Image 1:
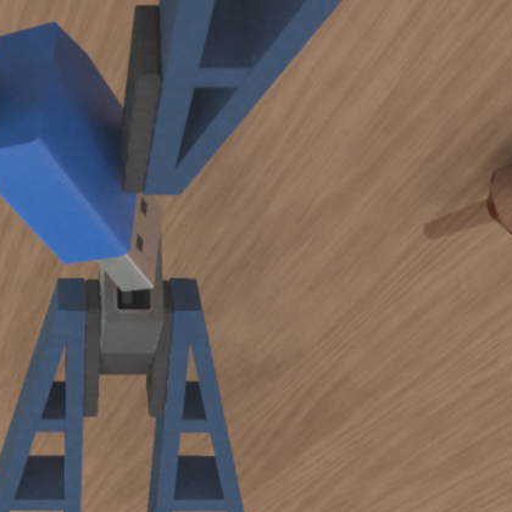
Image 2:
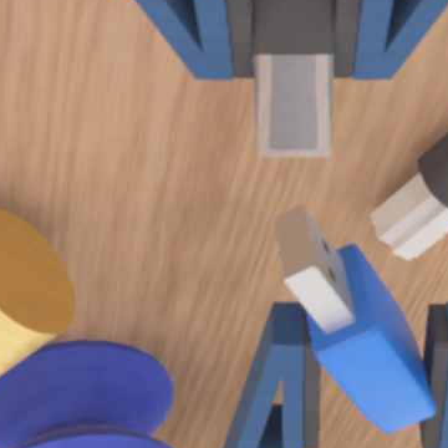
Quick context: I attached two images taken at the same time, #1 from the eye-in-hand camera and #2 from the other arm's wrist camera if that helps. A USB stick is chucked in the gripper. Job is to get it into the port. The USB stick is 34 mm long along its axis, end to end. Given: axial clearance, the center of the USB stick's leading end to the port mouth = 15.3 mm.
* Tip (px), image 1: [142, 250]
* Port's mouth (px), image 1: [133, 270]
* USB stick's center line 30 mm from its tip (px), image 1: [33, 110]
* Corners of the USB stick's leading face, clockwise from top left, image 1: [131, 213], [163, 208], [154, 288], [122, 292]
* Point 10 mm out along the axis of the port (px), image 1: [138, 240]
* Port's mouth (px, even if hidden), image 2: [293, 119]
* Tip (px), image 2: [293, 241]
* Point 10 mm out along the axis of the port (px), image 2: [293, 188]
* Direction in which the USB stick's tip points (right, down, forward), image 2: [-0.46, -0.61, -0.65]
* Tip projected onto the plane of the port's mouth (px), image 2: [293, 138]
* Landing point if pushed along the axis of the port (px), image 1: [134, 296]
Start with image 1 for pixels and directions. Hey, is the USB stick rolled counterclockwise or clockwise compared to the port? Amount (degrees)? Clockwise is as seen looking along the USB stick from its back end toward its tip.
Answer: Clockwise, 6.5°
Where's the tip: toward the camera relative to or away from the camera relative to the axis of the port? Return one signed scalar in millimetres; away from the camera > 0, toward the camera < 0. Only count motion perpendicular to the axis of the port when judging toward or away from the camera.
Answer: -3.9
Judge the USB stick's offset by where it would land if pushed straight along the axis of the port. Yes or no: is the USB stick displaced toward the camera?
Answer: Yes
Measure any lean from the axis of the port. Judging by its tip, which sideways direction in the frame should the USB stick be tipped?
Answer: Left
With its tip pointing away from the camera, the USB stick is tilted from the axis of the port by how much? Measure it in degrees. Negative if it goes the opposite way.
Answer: -2.2
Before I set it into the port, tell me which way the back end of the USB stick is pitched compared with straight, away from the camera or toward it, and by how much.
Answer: Away from the camera by 2.2°
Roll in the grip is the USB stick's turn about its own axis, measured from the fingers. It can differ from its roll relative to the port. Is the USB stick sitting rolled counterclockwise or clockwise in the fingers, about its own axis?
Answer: Clockwise
